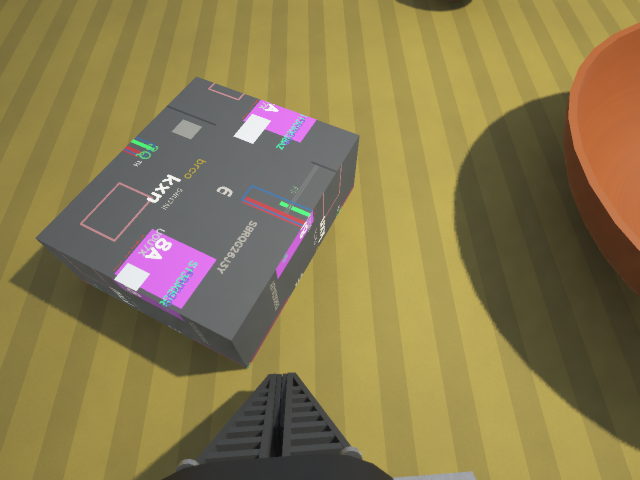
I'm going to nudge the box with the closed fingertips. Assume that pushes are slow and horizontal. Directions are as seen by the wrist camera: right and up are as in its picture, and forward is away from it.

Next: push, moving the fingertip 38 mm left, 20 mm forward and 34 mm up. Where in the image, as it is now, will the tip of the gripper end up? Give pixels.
[189, 281]

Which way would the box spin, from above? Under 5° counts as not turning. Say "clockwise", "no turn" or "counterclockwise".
clockwise

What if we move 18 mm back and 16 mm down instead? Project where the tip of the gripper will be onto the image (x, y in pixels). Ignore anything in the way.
[278, 467]

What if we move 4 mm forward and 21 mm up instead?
[284, 324]

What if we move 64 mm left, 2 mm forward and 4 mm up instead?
[96, 375]

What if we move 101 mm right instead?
[585, 389]
